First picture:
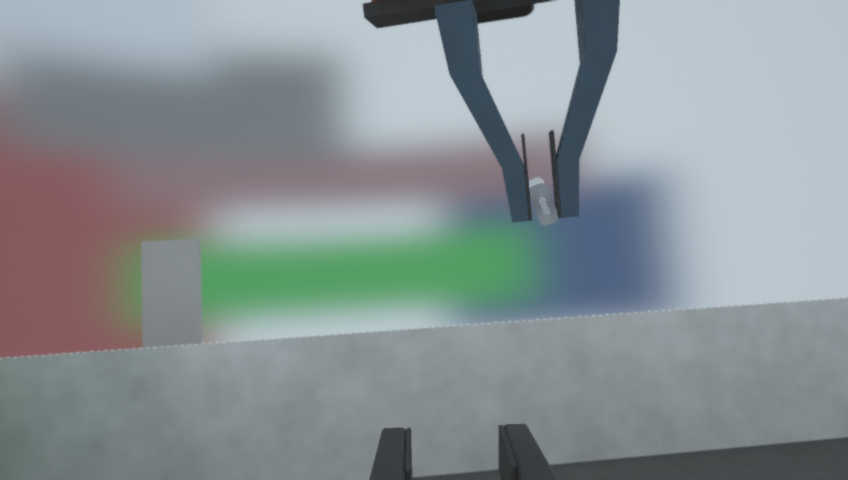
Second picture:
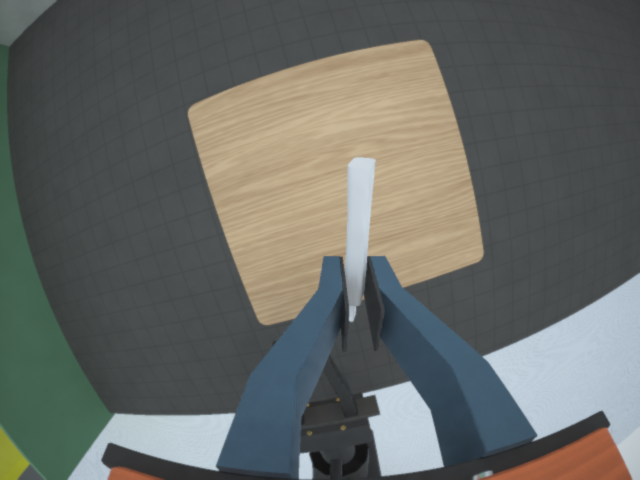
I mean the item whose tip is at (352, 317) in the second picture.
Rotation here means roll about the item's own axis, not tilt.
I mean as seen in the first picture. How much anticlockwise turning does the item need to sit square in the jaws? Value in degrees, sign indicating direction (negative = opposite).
-16
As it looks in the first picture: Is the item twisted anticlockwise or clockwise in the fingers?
Anticlockwise
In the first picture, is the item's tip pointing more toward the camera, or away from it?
Toward
